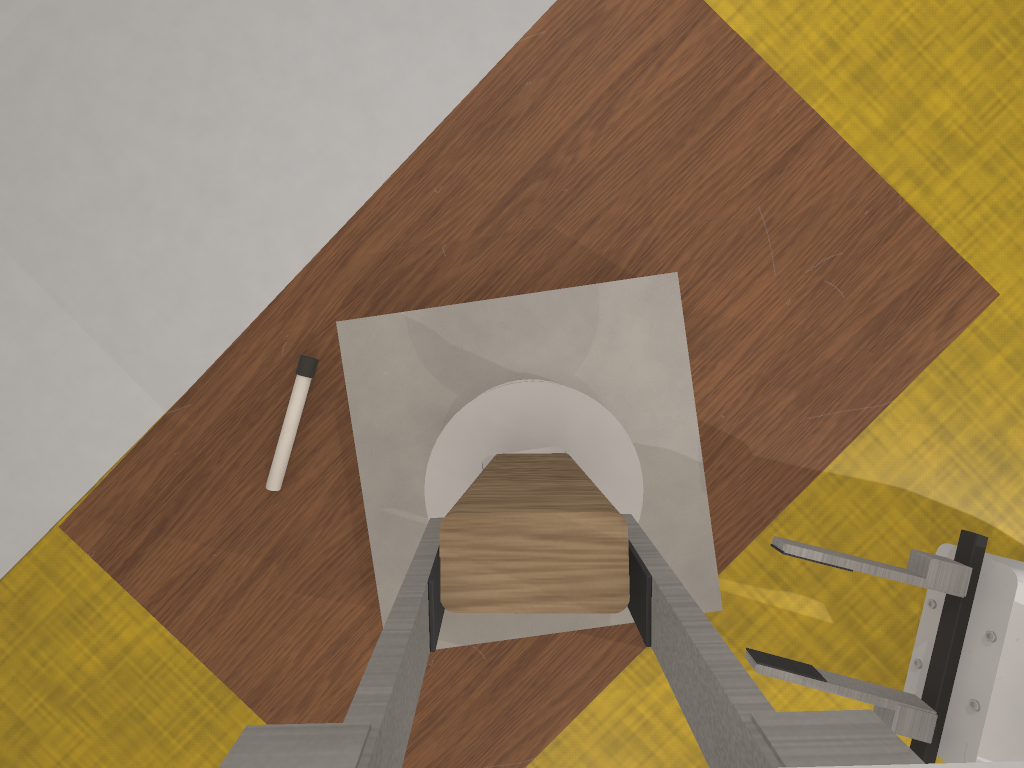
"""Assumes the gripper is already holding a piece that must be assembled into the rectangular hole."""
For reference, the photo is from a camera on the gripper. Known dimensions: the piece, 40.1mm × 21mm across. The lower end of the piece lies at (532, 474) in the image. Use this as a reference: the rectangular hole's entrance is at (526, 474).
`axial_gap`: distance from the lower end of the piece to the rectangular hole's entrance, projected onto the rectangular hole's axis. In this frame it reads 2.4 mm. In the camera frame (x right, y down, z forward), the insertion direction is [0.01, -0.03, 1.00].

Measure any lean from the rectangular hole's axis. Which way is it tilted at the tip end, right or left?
right
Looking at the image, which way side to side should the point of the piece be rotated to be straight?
Left
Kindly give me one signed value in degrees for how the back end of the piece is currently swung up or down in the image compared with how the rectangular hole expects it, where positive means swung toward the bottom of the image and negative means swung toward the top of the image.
-5°
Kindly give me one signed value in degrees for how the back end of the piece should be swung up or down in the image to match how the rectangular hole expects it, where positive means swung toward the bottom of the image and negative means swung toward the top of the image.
+5°
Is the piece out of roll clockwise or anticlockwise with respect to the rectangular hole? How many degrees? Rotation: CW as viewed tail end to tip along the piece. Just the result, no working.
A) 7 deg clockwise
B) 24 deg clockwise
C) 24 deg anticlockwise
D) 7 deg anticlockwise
A
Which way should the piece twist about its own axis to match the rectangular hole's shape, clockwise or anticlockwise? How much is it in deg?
7 deg anticlockwise
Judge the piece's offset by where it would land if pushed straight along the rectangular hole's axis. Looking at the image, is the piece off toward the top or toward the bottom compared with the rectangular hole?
It's off toward the top of the image.
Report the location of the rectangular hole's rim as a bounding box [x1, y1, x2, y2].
[480, 444, 572, 504]
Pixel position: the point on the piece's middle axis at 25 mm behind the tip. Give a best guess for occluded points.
(532, 481)
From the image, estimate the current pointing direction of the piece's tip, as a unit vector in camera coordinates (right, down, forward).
[0.04, 0.05, 1.00]
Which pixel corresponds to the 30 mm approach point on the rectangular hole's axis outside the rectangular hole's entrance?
(527, 488)
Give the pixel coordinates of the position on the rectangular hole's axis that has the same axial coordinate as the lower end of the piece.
(526, 475)
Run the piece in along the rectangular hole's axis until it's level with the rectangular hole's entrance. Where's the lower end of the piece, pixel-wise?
(532, 473)
